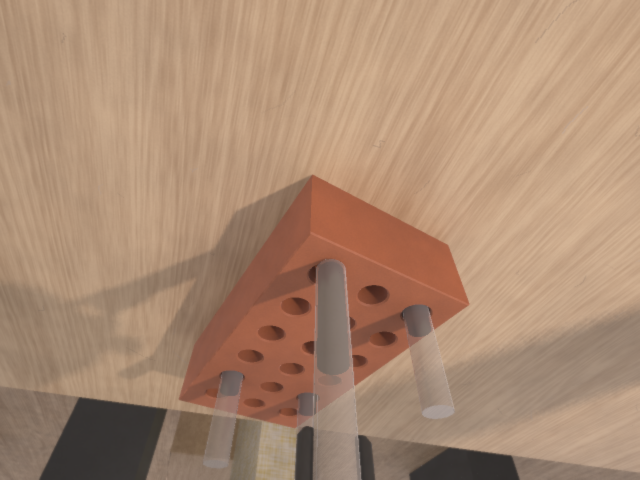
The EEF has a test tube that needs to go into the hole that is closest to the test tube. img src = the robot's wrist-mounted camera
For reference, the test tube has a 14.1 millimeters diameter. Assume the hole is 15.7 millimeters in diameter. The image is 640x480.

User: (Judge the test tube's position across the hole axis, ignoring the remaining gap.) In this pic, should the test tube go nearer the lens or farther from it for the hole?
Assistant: Farther

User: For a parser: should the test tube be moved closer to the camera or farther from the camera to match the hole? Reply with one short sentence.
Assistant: It should be moved farther from the camera.

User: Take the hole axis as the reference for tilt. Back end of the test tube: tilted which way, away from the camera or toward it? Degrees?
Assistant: Toward the camera, 6°

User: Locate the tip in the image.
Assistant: (330, 269)

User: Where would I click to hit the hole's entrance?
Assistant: (324, 276)

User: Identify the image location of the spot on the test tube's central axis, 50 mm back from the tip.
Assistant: (333, 357)

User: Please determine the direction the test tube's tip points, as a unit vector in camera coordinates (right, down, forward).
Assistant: [0.01, -0.59, 0.80]

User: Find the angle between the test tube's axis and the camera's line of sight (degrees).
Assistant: 41°

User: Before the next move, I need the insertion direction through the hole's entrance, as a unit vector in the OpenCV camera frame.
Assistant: [0.01, -0.67, 0.74]

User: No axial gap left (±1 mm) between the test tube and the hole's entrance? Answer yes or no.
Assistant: yes

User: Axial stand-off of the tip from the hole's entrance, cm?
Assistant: 0.1 cm

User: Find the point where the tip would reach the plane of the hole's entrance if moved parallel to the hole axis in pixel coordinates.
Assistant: (330, 268)
